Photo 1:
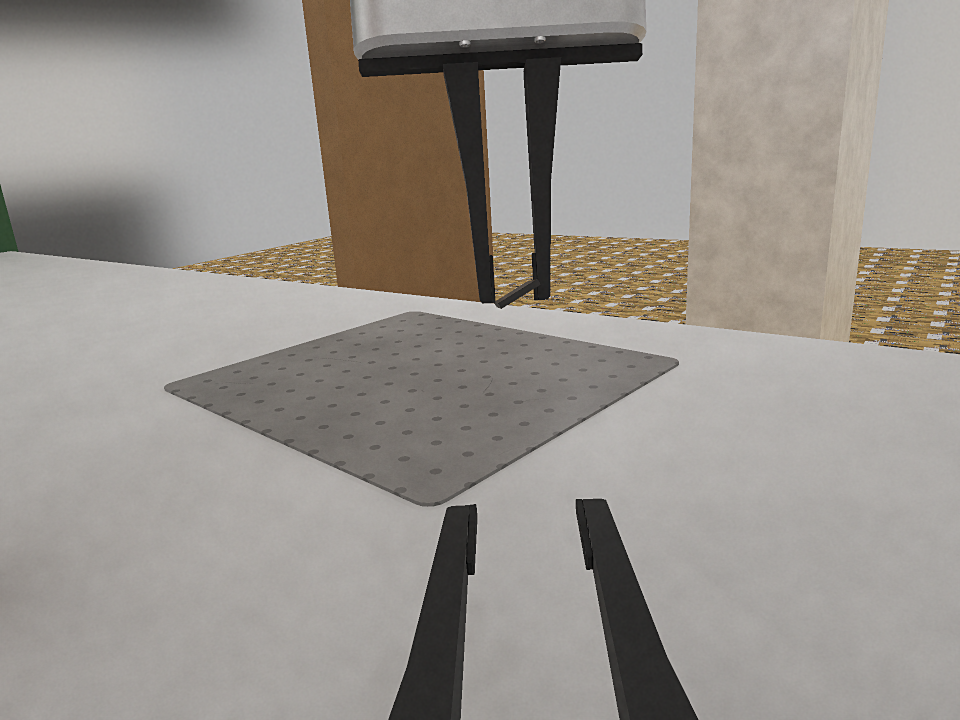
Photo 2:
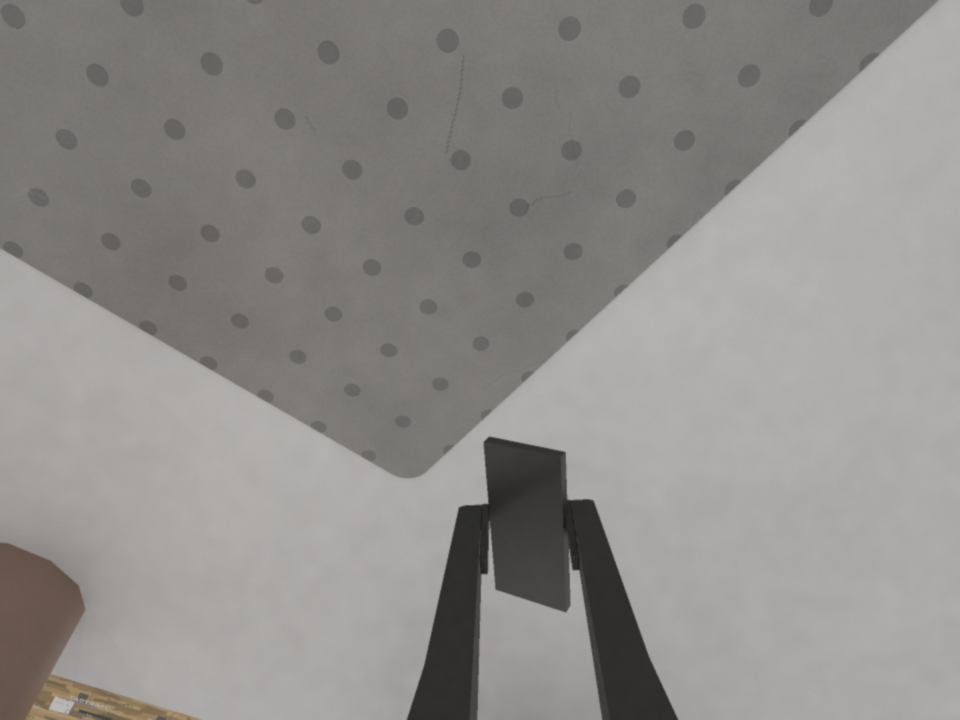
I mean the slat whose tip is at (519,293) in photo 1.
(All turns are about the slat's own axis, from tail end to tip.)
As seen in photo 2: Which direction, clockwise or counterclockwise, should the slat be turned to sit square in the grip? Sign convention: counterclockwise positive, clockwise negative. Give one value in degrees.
+28.0

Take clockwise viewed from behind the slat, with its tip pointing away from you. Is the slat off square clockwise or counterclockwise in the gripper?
Clockwise

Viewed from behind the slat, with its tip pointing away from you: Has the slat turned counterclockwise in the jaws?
No

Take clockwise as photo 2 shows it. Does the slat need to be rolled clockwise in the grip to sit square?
No
